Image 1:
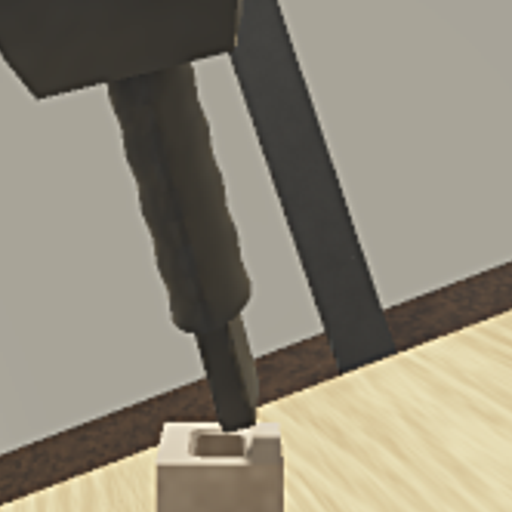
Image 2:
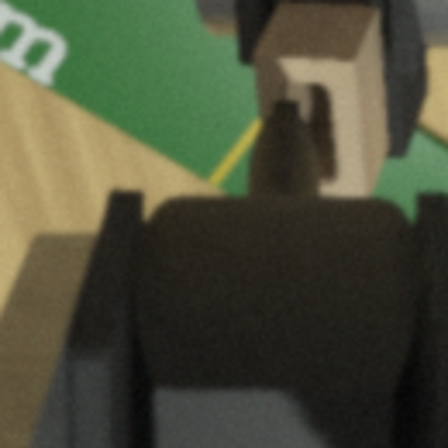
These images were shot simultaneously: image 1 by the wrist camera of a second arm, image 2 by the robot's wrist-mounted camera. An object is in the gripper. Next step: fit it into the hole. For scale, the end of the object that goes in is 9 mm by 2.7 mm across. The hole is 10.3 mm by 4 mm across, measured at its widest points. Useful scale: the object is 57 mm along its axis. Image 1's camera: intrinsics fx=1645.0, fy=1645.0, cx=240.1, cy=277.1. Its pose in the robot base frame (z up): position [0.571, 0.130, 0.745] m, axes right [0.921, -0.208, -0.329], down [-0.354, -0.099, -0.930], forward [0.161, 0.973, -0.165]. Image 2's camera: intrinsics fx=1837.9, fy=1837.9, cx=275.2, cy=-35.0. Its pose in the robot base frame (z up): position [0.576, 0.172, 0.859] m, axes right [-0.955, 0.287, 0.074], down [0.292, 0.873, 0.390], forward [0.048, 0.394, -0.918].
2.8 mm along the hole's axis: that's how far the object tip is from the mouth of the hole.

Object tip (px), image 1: (241, 407)
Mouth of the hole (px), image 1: (220, 442)
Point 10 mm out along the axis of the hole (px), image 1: (220, 312)
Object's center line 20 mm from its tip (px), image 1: (173, 160)
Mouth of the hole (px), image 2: (310, 133)
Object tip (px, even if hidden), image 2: (285, 145)
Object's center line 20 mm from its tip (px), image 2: (281, 239)
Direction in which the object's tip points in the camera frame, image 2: [0.02, -0.27, 0.96]
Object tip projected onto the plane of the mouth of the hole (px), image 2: (292, 129)
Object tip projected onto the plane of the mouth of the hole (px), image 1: (241, 443)

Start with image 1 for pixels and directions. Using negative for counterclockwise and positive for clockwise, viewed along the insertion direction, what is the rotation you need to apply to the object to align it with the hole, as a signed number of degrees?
-3.7°

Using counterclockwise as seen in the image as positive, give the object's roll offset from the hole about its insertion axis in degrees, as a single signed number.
-3.7

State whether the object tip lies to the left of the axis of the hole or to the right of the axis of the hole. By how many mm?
Right, 1.6 mm

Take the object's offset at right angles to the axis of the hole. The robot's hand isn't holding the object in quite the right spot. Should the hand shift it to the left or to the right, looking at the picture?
It should shift it to the left.

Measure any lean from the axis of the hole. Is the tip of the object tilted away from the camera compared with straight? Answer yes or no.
yes

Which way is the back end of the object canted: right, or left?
It's canted left.

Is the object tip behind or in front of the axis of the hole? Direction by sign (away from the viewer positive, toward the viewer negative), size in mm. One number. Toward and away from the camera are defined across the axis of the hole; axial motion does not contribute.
-0.4

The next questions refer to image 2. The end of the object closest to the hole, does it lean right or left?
It leans left.

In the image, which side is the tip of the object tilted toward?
Left
